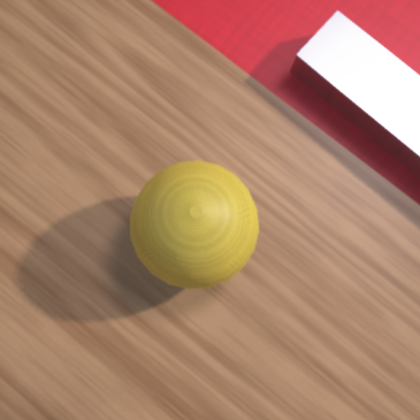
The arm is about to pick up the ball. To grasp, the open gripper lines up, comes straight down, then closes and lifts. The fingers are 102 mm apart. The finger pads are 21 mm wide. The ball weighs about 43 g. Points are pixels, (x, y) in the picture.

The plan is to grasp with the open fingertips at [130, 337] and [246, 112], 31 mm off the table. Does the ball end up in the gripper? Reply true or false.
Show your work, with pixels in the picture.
Way in: clear.
The fingers overlap it by 21 mm from their tips.
Width at the pads: 49 mm
Once gripped, the pads press on it about 10° from head-on.
Weight: about 43 g
Center of mass: [194, 225], 2 mm horizontally from the middle of where it's gripped
The pads can hold that.
Answer: true
